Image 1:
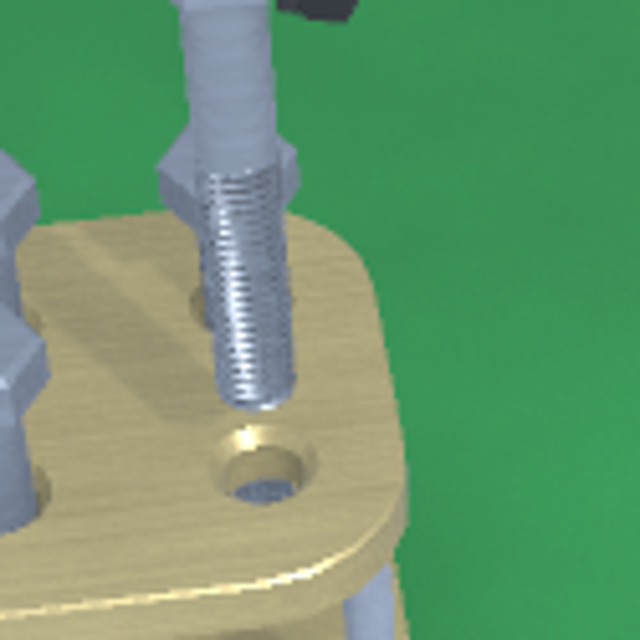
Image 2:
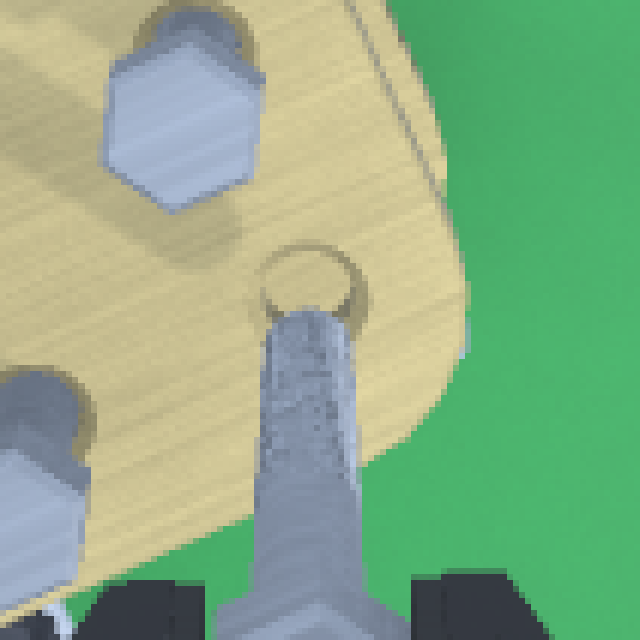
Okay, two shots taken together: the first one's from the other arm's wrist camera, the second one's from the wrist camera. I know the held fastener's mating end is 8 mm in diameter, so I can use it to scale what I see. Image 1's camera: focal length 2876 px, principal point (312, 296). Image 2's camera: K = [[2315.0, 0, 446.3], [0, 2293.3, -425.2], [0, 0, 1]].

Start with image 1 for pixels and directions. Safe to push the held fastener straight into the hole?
Yes. It's lined up and straight, so push it straight in.
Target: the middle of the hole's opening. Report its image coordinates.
(263, 464)
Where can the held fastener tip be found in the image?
(256, 386)
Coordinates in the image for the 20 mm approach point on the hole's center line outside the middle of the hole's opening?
(249, 313)
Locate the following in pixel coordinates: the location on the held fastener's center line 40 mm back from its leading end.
(227, 53)
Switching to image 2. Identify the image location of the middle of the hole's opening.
(307, 302)
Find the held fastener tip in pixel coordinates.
(307, 350)
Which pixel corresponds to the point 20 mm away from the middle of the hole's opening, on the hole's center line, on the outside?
(306, 400)
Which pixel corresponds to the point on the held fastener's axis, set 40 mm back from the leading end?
(307, 594)
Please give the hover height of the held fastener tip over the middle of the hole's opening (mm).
10.6 mm
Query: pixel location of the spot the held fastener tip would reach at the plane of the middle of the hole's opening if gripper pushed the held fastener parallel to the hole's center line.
(308, 301)
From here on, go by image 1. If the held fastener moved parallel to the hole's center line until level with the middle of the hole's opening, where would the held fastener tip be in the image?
(263, 463)
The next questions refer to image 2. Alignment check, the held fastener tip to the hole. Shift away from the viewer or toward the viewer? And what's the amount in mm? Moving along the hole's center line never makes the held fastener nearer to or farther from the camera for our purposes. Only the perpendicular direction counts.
Away, 0.1 mm
